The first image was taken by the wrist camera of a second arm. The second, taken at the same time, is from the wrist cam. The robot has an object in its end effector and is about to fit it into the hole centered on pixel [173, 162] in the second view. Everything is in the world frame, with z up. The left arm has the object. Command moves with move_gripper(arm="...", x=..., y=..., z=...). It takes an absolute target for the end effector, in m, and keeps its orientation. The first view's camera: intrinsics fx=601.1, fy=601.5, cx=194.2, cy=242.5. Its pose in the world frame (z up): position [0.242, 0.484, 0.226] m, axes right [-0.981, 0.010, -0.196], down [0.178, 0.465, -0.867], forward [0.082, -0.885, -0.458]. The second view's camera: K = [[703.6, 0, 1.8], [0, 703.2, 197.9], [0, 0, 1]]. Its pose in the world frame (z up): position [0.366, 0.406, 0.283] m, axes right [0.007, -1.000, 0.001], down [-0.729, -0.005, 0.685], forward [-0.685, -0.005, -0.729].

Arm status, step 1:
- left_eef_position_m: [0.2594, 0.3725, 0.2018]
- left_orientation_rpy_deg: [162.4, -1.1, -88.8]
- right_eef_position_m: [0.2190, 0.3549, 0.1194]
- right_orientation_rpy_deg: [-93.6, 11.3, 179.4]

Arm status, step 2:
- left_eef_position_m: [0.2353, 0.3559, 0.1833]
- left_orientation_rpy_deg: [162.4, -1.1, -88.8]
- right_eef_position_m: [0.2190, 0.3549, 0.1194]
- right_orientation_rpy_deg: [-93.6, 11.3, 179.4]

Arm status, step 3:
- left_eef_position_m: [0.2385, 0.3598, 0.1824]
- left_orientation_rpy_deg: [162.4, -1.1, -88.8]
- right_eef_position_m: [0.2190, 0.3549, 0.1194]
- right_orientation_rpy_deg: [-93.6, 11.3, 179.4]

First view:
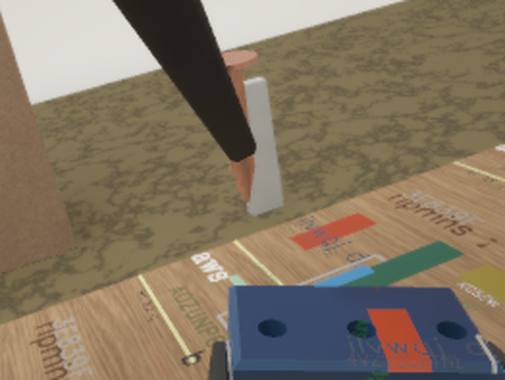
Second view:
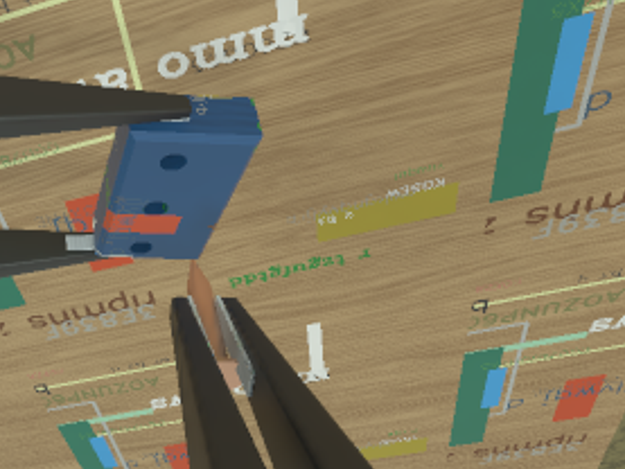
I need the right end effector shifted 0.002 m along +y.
move_gripper(arm="right", x=0.2190, y=0.3569, z=0.1194)
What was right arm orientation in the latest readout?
[-93.6, 11.3, 179.4]
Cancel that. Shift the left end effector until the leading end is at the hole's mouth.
move_gripper(arm="left", x=0.2376, y=0.3576, z=0.1451)
